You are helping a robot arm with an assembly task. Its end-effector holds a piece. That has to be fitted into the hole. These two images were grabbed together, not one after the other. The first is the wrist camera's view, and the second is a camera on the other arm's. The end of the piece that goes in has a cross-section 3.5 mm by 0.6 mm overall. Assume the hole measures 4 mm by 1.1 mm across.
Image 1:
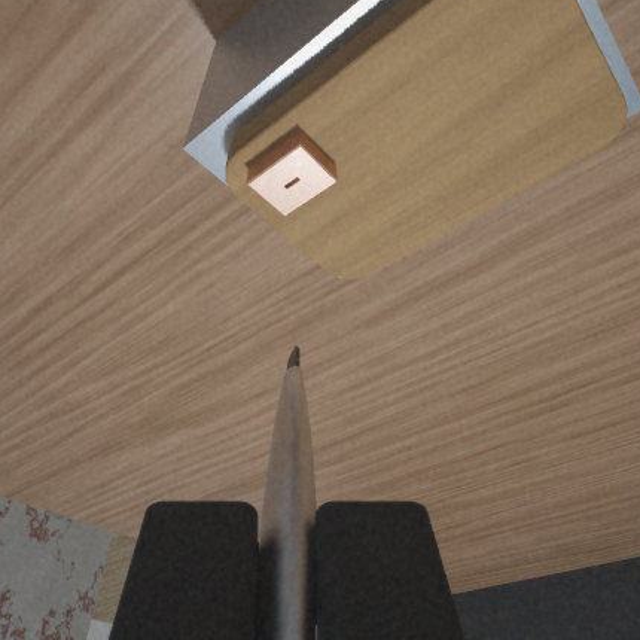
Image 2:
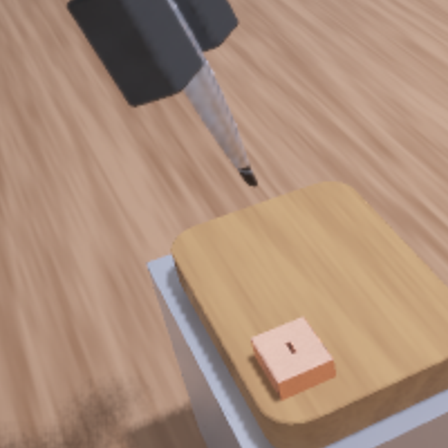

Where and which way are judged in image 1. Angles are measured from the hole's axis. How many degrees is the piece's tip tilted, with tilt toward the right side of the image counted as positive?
2°

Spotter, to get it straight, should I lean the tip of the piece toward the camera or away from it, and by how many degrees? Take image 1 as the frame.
Toward the camera, 15°

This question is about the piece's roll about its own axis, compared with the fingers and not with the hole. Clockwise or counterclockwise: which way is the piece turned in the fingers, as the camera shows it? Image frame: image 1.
clockwise

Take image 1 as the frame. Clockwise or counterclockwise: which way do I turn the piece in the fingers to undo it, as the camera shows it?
counterclockwise

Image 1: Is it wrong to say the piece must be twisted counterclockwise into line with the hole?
Yes

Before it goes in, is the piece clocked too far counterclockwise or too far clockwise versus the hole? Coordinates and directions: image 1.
counterclockwise

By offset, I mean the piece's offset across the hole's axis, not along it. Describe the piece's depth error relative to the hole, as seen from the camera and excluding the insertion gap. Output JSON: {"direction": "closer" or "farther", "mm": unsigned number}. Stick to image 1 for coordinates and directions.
{"direction": "closer", "mm": 1}
